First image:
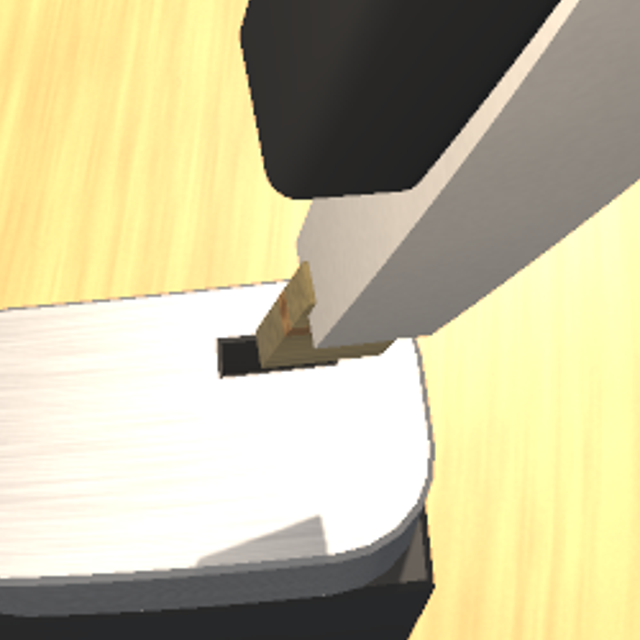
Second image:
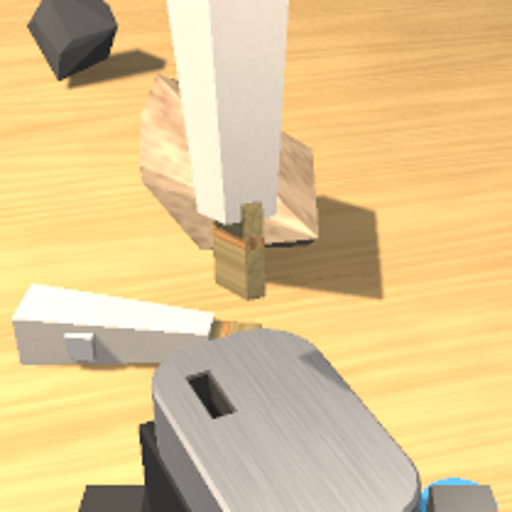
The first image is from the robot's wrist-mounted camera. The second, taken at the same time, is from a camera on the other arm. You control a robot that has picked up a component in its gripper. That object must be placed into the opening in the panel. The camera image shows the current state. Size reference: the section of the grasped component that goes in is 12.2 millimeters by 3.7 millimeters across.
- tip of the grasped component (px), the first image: [317, 344]
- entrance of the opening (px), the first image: [277, 351]
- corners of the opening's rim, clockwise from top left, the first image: [220, 342], [330, 329], [334, 361], [222, 374]
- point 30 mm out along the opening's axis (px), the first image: [273, 215]
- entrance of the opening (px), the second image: [210, 394]
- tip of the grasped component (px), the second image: [240, 290]
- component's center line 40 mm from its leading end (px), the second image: [229, 55]
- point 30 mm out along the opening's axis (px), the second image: [202, 253]
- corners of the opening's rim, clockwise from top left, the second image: [188, 377], [207, 372], [234, 410], [213, 417]
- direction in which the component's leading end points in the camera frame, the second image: [0.03, 0.93, 0.38]
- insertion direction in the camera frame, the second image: [0.00, 0.79, 0.62]
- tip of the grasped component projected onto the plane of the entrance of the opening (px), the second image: [242, 372]
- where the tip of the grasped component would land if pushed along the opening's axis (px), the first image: [313, 414]
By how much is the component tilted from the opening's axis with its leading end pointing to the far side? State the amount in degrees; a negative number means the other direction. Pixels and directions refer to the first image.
4
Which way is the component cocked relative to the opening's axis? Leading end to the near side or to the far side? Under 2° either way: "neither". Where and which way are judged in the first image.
far side
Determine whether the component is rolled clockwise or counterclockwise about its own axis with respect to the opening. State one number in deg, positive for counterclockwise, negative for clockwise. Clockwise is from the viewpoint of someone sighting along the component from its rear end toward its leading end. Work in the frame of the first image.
5
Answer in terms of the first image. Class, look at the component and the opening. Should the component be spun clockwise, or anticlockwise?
clockwise
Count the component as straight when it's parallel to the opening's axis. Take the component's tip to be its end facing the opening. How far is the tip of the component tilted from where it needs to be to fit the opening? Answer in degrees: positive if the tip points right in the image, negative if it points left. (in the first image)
-15°
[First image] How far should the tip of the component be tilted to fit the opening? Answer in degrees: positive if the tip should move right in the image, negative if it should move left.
+15°
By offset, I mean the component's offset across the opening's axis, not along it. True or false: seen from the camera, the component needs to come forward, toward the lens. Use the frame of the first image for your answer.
False
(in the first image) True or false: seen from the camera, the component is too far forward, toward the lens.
True
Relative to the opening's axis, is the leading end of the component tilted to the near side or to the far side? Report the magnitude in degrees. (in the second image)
near side, 16°
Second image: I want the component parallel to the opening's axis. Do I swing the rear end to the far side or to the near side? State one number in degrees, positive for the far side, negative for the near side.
-16
